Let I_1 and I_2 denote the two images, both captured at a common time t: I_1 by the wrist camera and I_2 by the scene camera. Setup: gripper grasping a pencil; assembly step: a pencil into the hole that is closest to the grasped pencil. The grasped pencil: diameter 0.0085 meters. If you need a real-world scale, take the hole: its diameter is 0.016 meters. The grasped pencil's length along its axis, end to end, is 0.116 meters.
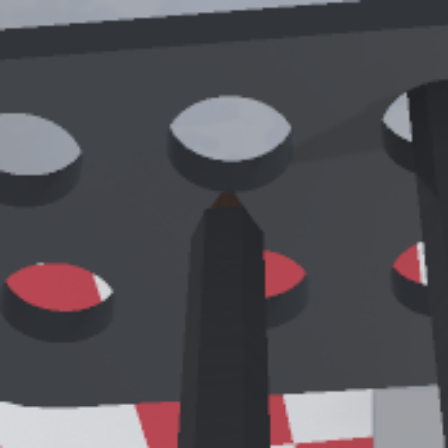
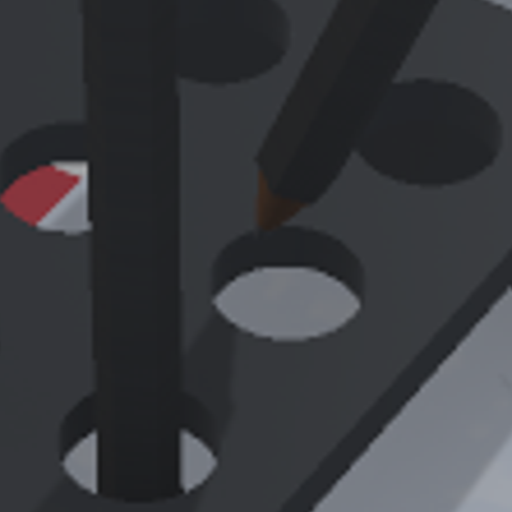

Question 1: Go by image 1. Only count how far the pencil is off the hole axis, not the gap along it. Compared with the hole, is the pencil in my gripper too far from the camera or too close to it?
It's too far from the camera.

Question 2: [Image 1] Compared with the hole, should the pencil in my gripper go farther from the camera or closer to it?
It should go closer to the camera.

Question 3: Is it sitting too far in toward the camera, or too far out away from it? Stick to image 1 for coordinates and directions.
Too far out away from it

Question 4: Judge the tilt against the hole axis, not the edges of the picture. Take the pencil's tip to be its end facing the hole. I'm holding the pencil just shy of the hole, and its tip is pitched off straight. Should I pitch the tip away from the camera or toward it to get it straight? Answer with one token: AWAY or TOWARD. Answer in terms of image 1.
TOWARD

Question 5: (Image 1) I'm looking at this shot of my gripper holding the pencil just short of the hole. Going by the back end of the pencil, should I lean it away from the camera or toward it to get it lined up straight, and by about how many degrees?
Away from the camera, 20.6°
